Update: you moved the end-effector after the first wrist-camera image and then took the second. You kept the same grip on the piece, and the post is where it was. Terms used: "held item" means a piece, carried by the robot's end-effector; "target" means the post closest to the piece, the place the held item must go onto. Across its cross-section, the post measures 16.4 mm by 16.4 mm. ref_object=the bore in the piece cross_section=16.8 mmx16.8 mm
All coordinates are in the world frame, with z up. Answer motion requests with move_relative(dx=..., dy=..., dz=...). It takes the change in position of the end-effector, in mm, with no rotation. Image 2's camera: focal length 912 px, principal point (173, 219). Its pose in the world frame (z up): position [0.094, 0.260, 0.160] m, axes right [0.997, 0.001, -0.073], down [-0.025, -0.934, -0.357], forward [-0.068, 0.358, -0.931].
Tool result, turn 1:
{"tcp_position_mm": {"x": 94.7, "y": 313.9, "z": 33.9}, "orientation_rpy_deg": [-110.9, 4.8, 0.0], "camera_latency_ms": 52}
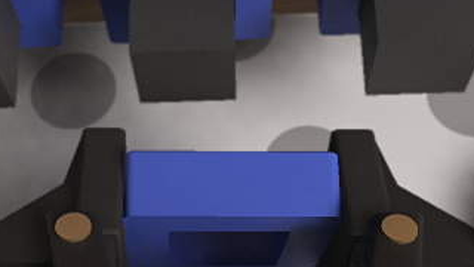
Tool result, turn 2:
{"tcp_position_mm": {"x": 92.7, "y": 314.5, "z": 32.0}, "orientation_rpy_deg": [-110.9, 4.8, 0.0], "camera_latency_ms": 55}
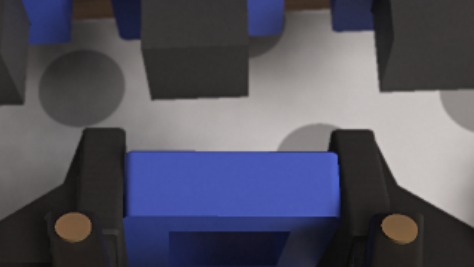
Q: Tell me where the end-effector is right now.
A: {"x": 92.7, "y": 314.5, "z": 32.0}
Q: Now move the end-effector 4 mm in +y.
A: move_relative(dx=0.0, dy=4.0, dz=0.0)
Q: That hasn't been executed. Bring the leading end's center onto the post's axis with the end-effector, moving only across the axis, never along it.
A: move_relative(dx=-4.0, dy=0.0, dz=-0.8)
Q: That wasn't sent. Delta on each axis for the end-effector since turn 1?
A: {"x": -2.0, "y": 0.6, "z": -1.9}
